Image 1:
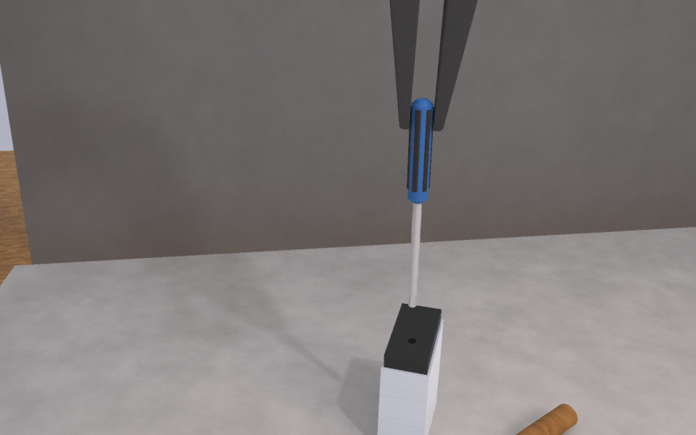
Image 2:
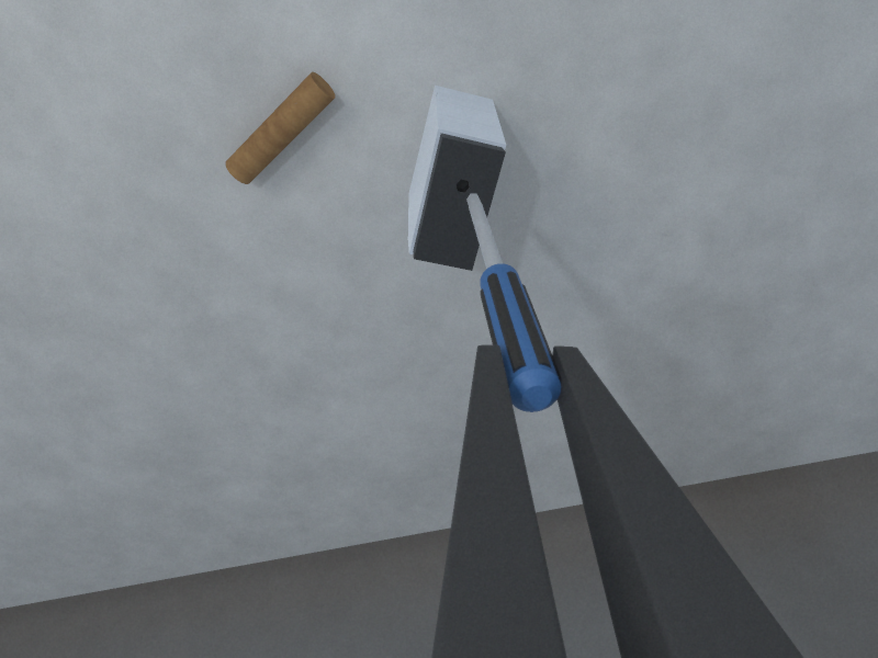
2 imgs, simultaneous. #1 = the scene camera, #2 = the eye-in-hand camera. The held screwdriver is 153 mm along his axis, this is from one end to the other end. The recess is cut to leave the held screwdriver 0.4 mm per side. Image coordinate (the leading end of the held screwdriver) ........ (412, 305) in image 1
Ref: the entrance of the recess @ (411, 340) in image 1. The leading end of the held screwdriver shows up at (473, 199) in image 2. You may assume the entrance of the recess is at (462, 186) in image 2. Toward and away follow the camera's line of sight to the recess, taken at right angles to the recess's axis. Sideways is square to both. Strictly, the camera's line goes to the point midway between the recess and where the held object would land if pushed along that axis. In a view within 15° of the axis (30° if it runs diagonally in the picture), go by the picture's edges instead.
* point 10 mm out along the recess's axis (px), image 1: (412, 330)
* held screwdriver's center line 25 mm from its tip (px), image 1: (413, 276)
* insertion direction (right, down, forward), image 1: [0.02, 0.87, 0.49]
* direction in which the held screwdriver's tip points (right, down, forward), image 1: [0.01, 0.89, 0.45]
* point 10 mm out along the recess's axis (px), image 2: (465, 191)
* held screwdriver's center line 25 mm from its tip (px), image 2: (479, 218)
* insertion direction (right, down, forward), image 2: [-0.07, -0.46, 0.88]
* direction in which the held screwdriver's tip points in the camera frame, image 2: [-0.06, -0.50, 0.86]
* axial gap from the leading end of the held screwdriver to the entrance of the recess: 3.6 cm
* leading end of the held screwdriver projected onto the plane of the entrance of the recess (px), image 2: (464, 179)
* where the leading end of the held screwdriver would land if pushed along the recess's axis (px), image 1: (410, 343)
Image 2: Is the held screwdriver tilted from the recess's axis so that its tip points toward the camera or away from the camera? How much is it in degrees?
2.1° toward
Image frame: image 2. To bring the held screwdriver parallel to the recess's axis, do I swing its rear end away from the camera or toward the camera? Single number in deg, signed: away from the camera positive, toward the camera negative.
-2.1
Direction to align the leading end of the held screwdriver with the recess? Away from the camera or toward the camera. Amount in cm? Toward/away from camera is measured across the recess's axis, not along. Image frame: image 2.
0.3 cm away
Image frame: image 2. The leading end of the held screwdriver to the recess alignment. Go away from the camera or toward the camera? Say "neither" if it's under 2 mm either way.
away
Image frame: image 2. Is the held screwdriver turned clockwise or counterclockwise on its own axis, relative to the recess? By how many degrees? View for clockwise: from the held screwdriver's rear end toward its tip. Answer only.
11.9° counterclockwise
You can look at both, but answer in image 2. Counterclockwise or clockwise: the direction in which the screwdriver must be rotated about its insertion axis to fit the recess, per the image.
clockwise
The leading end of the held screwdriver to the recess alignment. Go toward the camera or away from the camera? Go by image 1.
away
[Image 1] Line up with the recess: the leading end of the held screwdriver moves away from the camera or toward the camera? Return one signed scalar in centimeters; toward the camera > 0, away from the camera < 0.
-0.4
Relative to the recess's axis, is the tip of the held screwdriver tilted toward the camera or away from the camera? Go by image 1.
toward
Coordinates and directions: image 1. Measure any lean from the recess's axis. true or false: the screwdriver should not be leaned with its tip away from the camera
false
